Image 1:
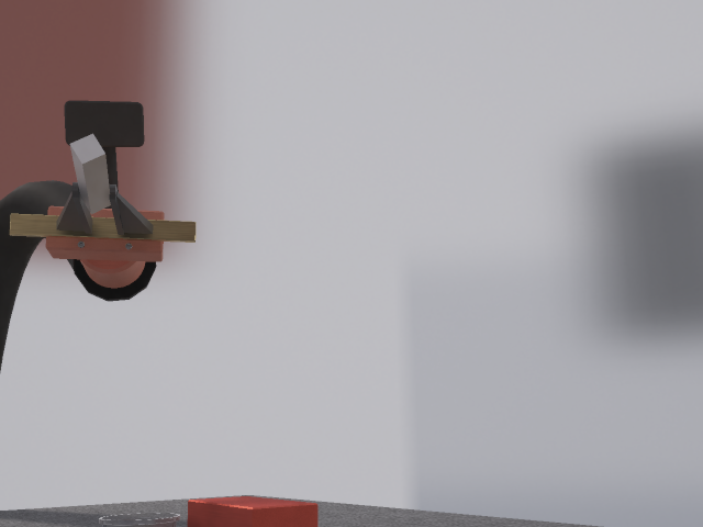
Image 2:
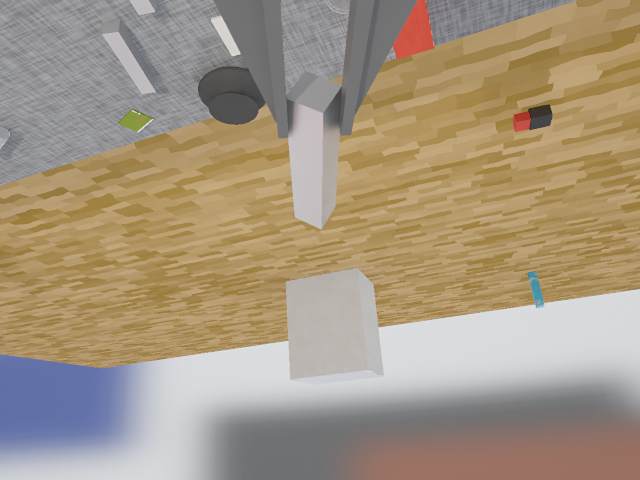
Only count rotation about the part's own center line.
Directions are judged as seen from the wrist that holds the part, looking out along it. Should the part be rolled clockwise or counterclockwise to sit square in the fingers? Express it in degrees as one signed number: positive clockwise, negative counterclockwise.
-32

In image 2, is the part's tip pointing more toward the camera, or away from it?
Away
